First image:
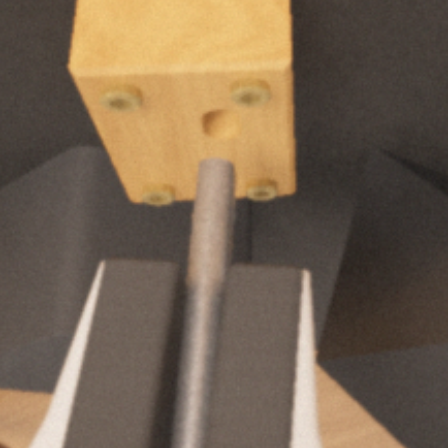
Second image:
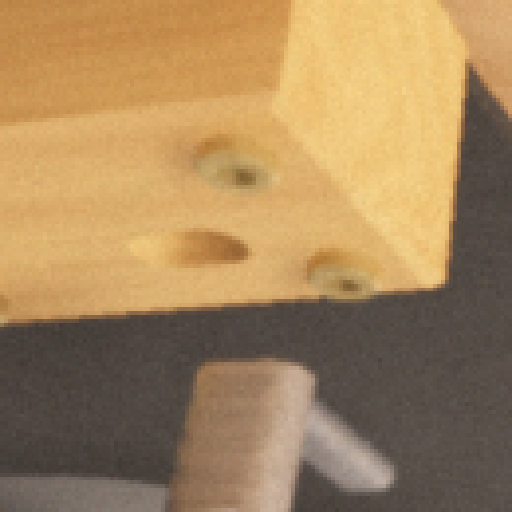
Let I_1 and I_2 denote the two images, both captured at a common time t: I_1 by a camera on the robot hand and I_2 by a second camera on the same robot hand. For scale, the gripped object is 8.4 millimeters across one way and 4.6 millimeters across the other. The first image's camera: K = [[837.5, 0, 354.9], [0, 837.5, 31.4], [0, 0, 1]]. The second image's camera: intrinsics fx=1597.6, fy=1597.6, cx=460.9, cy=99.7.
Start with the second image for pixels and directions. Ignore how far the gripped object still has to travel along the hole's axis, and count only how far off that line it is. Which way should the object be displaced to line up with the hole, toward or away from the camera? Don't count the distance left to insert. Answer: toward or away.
away
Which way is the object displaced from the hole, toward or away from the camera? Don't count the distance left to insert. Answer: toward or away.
toward
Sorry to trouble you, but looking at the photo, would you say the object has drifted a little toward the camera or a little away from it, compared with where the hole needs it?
toward
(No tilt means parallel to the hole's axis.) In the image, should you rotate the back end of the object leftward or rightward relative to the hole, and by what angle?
Rightward, 4°
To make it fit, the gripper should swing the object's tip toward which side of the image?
Left
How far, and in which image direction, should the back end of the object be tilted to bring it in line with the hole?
4° to the right
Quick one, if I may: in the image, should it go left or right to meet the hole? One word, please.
left
